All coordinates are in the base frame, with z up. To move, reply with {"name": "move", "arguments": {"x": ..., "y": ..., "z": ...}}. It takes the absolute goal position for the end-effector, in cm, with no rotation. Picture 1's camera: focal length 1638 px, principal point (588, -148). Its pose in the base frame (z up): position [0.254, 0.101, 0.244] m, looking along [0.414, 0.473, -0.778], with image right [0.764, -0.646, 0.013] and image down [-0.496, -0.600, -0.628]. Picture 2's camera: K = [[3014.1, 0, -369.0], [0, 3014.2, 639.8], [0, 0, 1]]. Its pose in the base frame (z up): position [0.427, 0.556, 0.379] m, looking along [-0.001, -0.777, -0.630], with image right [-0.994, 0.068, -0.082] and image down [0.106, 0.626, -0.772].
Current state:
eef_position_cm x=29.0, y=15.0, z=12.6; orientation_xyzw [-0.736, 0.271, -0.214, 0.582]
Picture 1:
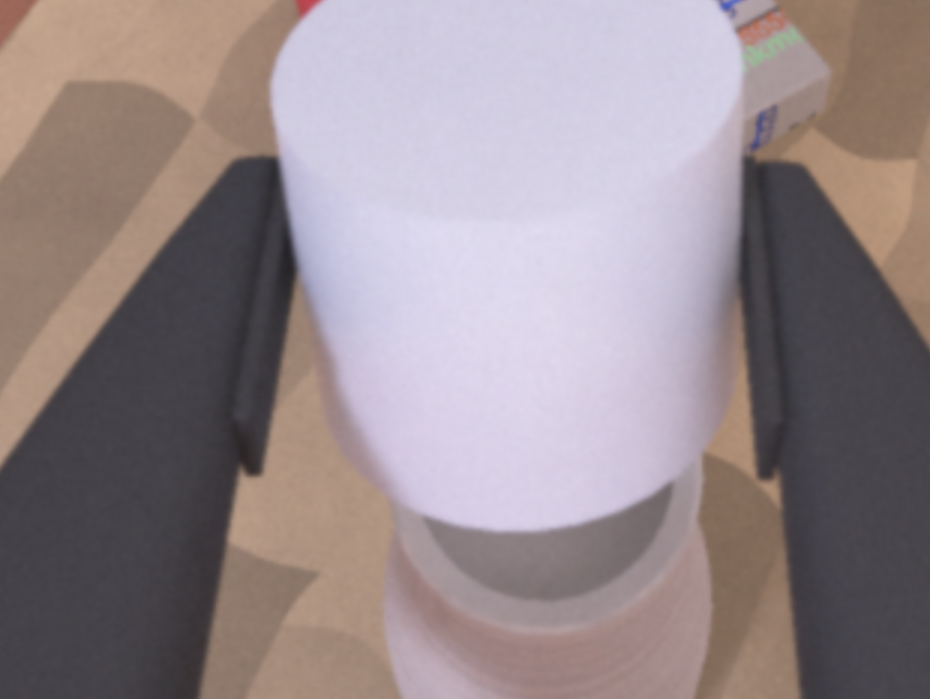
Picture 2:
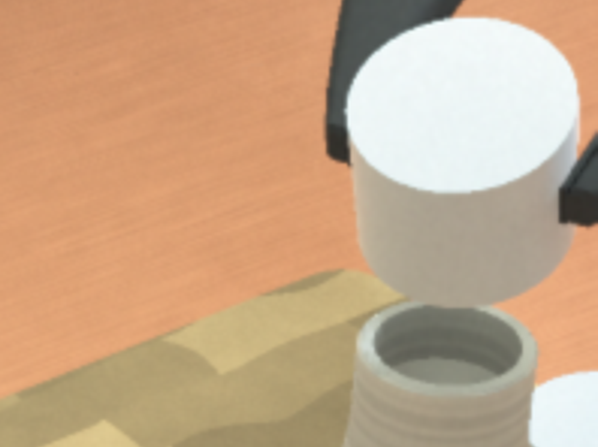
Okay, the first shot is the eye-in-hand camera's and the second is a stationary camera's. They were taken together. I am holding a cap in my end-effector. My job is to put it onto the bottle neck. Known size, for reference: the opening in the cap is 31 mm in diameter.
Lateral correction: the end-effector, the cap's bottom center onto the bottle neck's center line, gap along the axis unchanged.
{"name": "move", "arguments": {"x": 29.1, "y": 14.9, "z": 12.6}}

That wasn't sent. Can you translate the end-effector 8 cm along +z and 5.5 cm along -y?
{"name": "move", "arguments": {"x": 29.0, "y": 9.5, "z": 20.6}}

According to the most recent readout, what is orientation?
[-0.736, 0.271, -0.214, 0.582]
